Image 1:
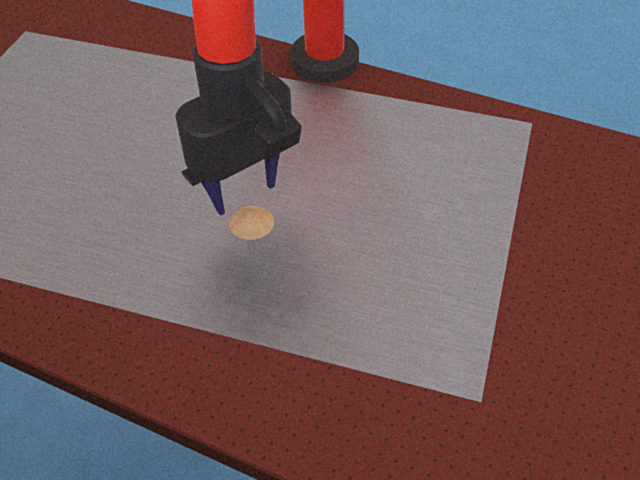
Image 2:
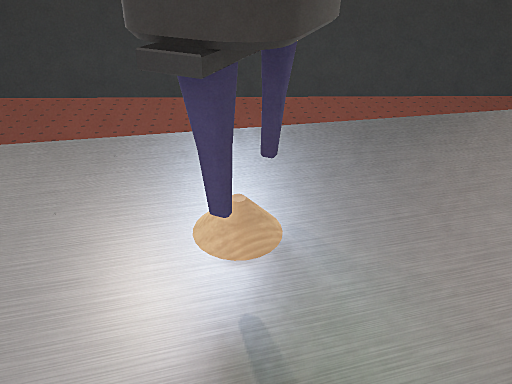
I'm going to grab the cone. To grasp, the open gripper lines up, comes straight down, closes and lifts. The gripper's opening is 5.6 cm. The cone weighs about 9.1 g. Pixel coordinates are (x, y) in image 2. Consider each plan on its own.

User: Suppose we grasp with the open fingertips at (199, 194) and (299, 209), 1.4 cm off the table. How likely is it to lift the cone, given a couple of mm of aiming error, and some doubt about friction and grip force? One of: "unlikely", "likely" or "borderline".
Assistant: unlikely

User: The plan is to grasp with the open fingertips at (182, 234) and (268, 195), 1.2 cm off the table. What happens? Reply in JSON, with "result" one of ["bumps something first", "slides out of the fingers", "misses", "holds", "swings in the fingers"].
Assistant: {"result": "slides out of the fingers"}
